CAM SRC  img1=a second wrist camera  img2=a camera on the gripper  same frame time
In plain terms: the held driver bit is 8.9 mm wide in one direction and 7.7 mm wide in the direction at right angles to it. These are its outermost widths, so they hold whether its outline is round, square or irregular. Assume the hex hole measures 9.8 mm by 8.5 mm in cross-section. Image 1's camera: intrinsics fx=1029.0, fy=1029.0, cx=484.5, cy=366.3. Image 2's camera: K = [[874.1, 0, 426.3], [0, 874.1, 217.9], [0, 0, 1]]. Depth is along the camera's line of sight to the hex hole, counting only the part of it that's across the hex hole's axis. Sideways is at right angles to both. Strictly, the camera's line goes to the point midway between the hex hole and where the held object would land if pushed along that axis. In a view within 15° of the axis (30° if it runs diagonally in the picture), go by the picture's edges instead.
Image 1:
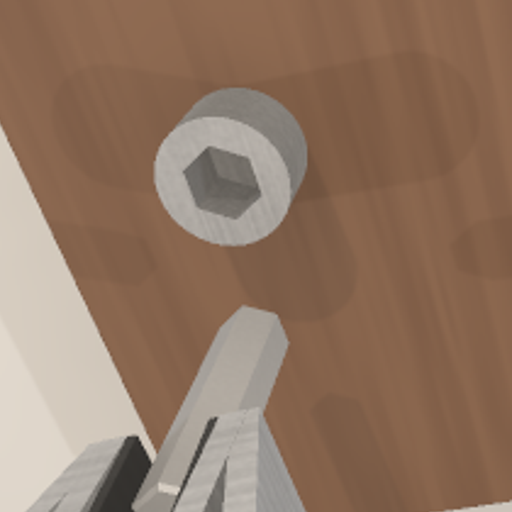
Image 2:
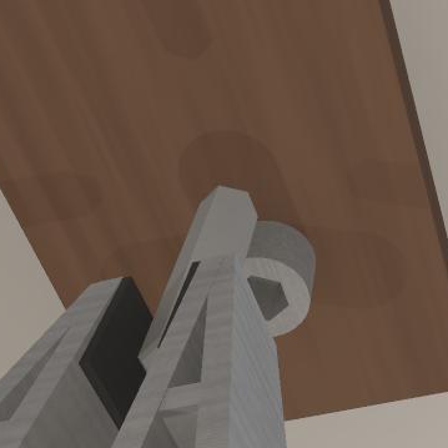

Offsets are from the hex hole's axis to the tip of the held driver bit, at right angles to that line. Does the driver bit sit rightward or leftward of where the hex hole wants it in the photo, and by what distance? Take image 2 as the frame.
Leftward, 9 mm

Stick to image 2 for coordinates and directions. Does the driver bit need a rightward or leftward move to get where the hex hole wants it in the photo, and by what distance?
Rightward, 9 mm

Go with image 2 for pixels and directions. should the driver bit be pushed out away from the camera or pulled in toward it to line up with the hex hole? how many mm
pushed out away from the camera, 18 mm

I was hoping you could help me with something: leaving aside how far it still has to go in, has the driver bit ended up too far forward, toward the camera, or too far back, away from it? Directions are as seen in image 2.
forward

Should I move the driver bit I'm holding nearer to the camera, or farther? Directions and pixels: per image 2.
I should move it farther.
